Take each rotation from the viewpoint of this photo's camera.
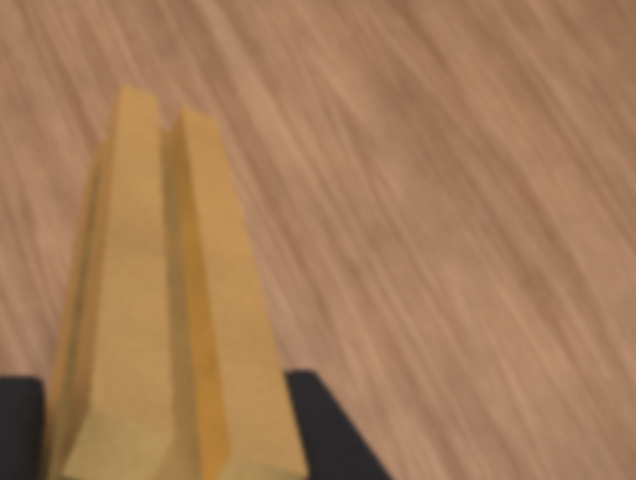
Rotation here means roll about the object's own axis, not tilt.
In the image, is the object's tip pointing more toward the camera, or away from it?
away
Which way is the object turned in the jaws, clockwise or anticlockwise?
clockwise
